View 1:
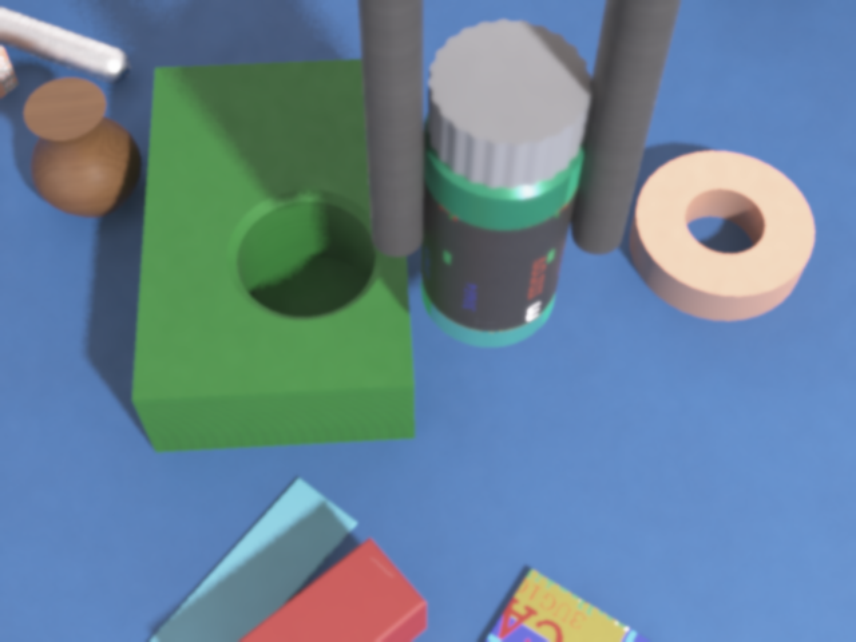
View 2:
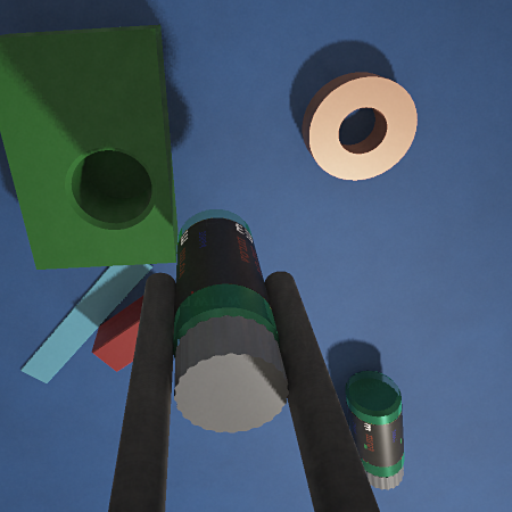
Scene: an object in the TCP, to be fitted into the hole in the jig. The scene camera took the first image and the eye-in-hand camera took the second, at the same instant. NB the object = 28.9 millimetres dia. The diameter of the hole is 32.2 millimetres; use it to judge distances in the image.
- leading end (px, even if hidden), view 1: [487, 293]
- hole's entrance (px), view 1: [305, 252]
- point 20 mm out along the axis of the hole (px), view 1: [298, 201]
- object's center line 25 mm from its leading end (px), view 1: [494, 228]
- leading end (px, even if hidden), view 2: [214, 239]
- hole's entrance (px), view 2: [110, 190]
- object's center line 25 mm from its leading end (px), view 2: [219, 279]
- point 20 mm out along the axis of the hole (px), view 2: [100, 214]
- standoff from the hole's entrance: 0.0093 m
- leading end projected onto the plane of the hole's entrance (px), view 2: [213, 227]
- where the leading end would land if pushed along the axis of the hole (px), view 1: [485, 315]
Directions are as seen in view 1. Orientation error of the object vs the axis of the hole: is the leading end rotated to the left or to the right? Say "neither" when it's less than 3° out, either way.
neither
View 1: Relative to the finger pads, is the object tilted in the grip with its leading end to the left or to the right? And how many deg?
0°
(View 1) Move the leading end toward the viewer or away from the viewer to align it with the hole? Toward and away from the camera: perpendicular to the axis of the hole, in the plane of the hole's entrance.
away
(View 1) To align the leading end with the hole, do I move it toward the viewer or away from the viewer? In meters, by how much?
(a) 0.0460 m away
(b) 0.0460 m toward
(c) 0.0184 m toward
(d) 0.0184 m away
d
